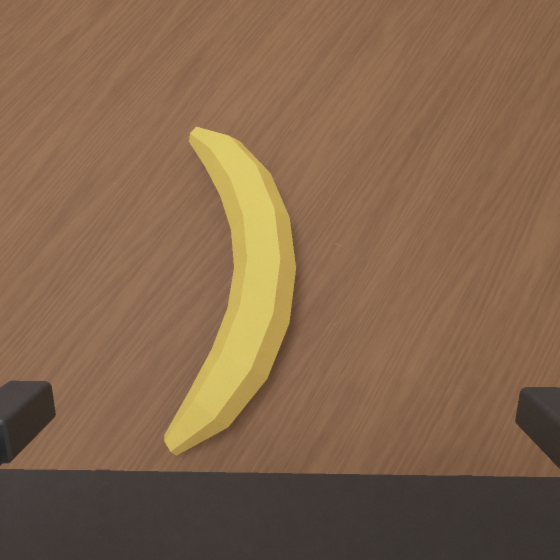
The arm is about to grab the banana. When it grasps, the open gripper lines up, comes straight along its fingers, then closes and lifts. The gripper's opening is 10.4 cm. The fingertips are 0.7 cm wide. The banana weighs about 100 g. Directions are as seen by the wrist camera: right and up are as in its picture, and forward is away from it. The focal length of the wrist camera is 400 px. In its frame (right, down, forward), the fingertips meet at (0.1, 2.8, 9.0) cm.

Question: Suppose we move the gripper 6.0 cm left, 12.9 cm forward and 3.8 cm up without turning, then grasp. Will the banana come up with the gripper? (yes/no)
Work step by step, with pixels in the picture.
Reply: Open fingertips: (78, 260) and (267, 262)
Their height above the table: 0.9 cm
Way in: a finger hits the banana at (268, 280).
Answer: no

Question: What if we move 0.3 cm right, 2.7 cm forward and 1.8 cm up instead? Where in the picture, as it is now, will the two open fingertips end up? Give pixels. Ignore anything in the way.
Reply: (116, 312) and (473, 316)

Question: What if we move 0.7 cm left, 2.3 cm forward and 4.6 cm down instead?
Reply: (76, 538) and (444, 544)

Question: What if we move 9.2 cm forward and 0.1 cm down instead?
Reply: (168, 340) and (396, 343)

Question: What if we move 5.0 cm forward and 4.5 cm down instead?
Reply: (134, 485) and (431, 490)
